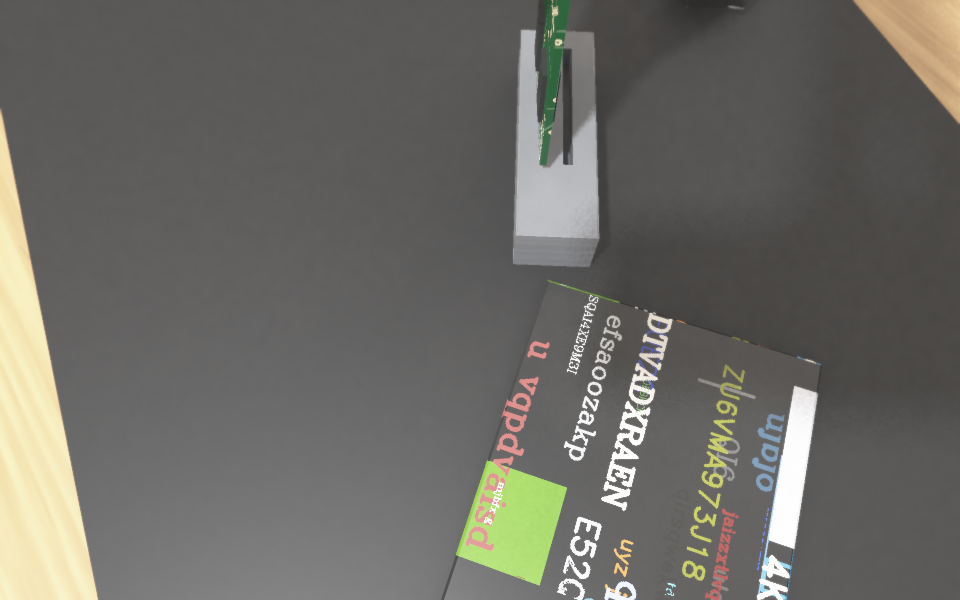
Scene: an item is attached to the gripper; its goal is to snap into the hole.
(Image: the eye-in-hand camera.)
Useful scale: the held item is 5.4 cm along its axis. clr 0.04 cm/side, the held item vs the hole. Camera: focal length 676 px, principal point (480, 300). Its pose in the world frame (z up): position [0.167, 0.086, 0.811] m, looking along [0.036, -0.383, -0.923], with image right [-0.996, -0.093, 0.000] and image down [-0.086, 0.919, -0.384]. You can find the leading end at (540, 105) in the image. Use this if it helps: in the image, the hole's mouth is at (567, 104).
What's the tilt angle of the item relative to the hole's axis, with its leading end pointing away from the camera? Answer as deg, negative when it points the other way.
0

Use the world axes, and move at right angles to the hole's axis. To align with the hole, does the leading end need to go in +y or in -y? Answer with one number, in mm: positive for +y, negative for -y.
-3.2

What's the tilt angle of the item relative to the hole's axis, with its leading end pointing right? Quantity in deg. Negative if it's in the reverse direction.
0

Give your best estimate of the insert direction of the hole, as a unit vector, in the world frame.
[0.00, 0.00, -1.00]

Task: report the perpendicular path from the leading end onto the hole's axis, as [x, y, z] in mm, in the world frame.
[-6.7, -3.2, 0.0]

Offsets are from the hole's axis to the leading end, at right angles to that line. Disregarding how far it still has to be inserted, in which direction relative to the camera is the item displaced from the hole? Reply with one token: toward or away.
toward

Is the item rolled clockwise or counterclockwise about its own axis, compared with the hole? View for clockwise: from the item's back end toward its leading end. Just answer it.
Counterclockwise

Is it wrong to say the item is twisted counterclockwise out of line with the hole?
No
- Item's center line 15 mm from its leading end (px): (545, 60)
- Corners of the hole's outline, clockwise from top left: (562, 48), (571, 48), (572, 165), (562, 164)
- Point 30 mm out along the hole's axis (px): (585, 7)
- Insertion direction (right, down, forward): [0.00, 0.38, 0.92]
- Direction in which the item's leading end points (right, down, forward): [0.01, 0.39, 0.92]
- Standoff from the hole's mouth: 2.7 mm
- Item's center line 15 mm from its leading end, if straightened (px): (546, 60)
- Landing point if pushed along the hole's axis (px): (539, 112)
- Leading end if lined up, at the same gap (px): (568, 96)
